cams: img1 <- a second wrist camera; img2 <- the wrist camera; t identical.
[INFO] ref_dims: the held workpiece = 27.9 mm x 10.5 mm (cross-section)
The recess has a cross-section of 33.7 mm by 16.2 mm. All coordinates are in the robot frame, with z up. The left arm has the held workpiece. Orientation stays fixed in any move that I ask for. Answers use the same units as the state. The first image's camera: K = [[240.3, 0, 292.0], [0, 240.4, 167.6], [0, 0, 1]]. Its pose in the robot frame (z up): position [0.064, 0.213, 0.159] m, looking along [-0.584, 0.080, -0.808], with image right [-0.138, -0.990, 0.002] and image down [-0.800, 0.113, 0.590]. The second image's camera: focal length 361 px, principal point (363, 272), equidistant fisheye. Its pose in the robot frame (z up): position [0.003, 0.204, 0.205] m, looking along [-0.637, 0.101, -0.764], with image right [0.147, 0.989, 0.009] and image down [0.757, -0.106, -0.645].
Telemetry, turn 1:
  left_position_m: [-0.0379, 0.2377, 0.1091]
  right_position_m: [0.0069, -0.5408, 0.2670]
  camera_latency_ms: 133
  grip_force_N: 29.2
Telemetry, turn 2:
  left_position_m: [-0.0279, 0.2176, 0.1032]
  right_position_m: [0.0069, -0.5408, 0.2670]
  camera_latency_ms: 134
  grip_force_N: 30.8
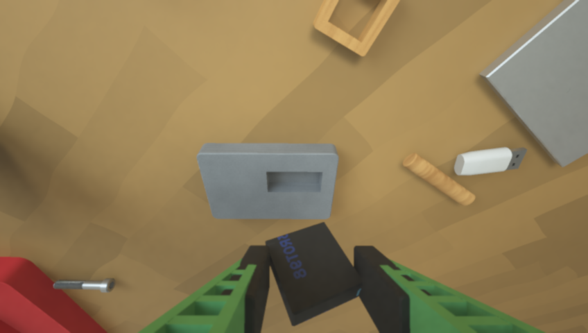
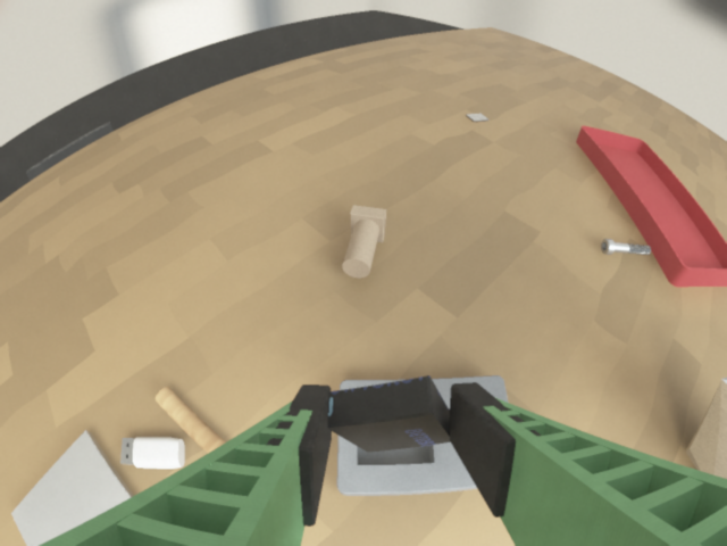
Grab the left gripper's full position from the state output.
[-0.0279, 0.2176, 0.1032]

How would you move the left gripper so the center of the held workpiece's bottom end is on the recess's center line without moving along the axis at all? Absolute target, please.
[-0.0332, 0.2183, 0.1032]
